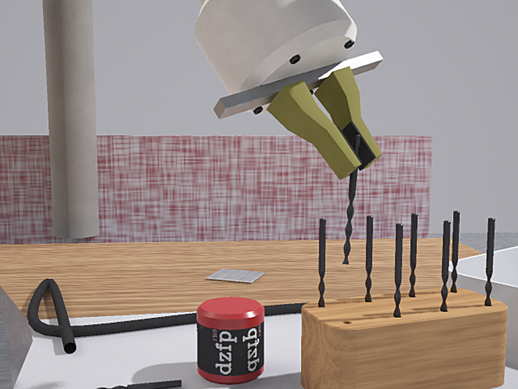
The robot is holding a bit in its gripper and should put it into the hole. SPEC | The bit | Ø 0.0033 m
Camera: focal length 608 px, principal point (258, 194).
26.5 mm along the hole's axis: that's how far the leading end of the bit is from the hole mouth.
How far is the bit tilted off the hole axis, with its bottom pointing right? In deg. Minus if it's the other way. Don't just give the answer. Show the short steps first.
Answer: Bottom at (345, 264)
50 mm back along its center line: (355, 154)
If it were straight, that would be at (347, 154)
The difference has a component of 7.7 px right
At about 2.25 px/mm, that's 7.7 / 2.25 = 3.4 mm
Its top leans asin(3.4 / 50) = 4° that way, so its bottom points left
So: -4
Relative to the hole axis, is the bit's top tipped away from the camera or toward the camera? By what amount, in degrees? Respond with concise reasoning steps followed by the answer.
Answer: If it were straight, the bit would be seen about 77° from end-on
It's seen about 82° from end-on
Its top leans 82 - 77 = 5° away from the camera, so its bottom points toward the camera
So: 5° away
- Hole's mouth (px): (347, 322)
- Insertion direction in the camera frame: [0.00, 0.99, 0.11]
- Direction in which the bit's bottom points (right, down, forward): [-0.08, 1.00, 0.05]
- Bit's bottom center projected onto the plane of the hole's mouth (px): (344, 320)
